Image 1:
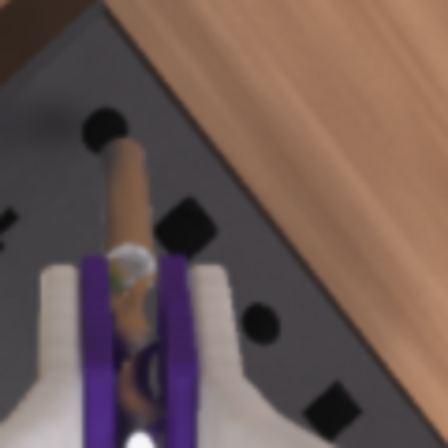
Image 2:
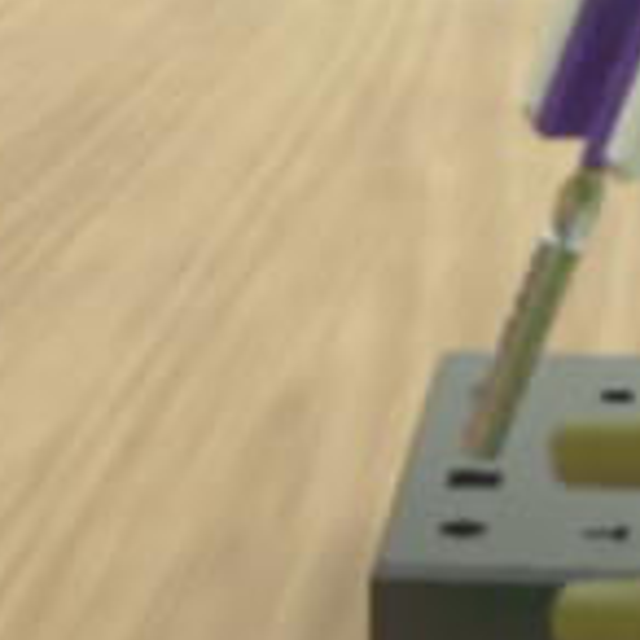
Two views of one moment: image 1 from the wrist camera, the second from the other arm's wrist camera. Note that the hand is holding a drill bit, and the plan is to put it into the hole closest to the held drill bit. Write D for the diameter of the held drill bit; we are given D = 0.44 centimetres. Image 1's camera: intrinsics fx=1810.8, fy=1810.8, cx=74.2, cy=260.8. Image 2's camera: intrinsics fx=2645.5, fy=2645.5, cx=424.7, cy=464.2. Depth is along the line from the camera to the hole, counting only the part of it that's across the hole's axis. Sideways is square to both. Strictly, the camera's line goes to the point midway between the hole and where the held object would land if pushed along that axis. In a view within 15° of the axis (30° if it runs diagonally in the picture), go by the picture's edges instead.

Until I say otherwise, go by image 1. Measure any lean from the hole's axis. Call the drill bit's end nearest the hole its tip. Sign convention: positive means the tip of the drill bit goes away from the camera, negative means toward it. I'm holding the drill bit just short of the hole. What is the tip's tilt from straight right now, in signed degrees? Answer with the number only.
10
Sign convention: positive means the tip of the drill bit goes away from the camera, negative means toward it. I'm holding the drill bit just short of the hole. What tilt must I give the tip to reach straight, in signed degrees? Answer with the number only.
-10
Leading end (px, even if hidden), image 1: x=122, y=157
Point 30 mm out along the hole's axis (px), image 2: x=462, y=231
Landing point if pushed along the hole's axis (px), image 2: x=476, y=529
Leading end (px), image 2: x=476, y=451
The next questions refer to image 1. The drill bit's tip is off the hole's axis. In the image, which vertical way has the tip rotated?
Up
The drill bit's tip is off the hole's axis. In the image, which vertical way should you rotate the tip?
Down
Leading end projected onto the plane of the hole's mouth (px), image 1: x=94, y=140
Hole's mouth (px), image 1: x=104, y=131
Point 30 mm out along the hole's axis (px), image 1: x=224, y=203
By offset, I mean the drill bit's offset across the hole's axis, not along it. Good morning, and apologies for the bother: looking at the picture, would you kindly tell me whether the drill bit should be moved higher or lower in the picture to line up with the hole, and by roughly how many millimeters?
Higher, by 1.3 mm
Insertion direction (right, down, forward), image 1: [-0.32, -0.27, 0.91]
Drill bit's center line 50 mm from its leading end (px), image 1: x=140, y=440
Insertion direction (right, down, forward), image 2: [0.01, 0.94, 0.34]
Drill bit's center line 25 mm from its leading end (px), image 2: x=569, y=222
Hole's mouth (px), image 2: x=462, y=529
